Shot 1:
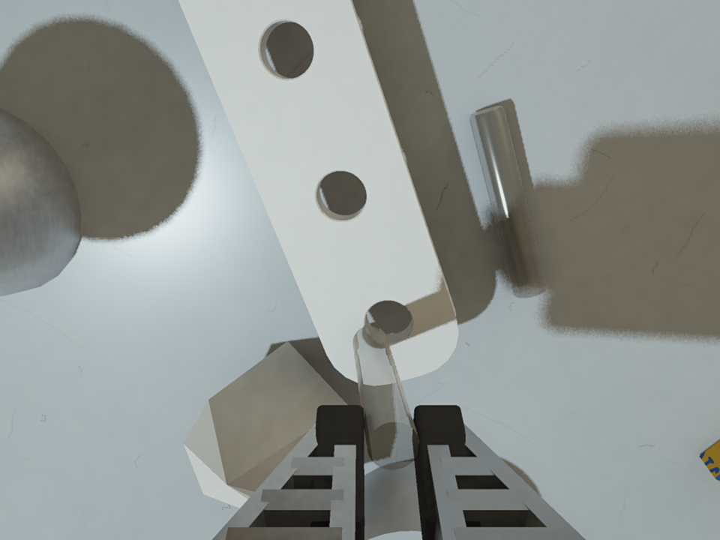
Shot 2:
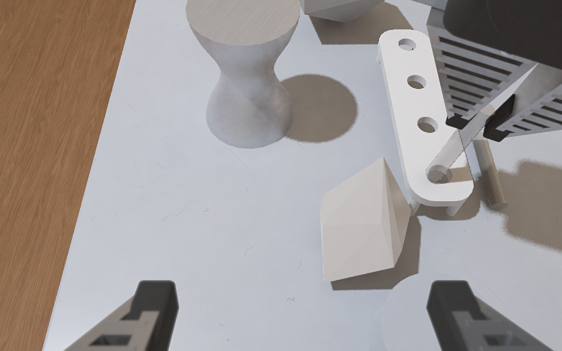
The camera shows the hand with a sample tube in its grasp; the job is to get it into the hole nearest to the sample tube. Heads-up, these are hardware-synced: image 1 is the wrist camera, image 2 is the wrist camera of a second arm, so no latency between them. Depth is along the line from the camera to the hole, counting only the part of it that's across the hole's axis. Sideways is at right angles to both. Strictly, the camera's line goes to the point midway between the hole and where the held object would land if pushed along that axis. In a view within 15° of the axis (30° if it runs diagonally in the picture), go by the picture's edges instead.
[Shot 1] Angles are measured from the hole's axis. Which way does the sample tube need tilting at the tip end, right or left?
Right

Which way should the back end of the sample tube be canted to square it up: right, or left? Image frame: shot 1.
It should be canted left.

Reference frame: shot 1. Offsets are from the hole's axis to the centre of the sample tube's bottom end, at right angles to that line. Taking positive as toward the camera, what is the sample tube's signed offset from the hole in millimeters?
-4.3 mm

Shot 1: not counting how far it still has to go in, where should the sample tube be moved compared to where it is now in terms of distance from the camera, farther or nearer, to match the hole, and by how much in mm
nearer, 4.3 mm

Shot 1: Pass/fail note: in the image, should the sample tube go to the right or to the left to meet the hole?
To the right

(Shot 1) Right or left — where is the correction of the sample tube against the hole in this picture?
Right

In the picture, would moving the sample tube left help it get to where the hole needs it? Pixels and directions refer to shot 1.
No

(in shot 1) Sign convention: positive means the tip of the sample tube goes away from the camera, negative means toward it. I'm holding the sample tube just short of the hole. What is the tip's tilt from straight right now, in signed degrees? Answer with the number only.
8
